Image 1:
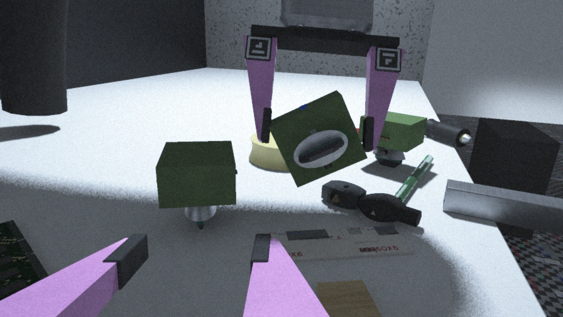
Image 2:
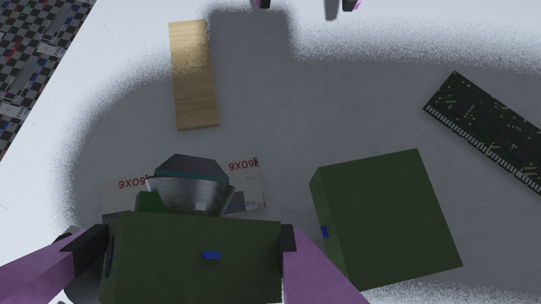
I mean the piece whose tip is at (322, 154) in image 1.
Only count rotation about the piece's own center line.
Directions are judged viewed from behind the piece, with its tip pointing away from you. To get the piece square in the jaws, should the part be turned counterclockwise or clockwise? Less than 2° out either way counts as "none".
Counterclockwise
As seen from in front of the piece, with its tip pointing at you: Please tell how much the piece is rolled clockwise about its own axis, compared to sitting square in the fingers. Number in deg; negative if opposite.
-30
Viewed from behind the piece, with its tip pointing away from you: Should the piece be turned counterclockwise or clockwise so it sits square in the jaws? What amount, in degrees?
30° counterclockwise
